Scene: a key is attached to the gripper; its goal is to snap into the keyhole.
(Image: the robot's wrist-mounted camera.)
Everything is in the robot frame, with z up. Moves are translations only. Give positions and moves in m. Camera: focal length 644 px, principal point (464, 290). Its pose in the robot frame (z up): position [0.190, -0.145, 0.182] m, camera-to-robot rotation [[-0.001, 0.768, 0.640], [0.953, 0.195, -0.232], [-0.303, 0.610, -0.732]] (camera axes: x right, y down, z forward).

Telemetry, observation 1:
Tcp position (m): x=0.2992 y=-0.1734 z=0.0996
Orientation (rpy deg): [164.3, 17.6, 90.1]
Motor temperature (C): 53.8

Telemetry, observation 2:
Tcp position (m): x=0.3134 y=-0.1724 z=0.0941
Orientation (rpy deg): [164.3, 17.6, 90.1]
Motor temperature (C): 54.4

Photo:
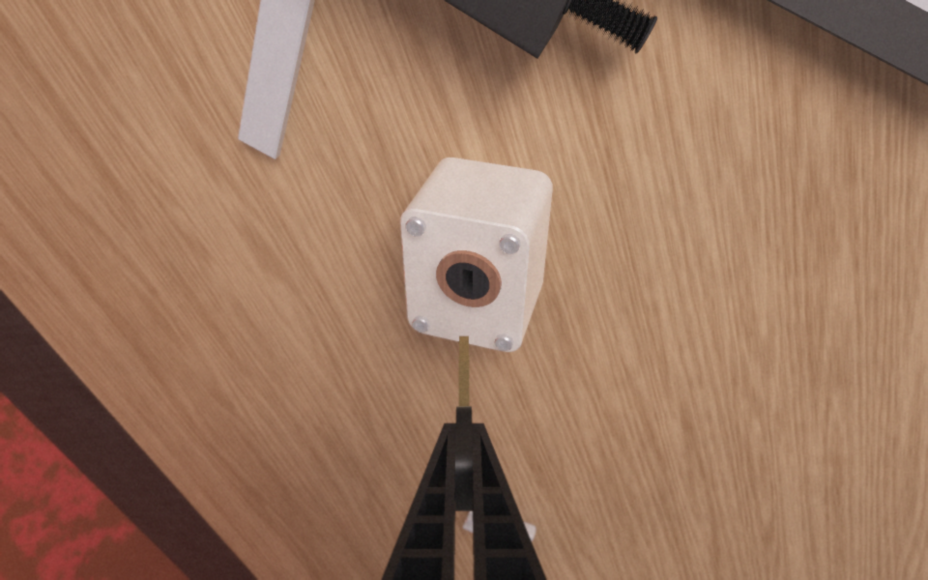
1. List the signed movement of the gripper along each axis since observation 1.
x=0.0142 y=0.0010 z=-0.0055
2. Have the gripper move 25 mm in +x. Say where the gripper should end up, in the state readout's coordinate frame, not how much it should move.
x=0.3384 y=-0.1724 z=0.0941
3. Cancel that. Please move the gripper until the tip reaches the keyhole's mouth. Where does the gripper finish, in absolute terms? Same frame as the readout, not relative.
x=0.3143 y=-0.1793 z=0.0686
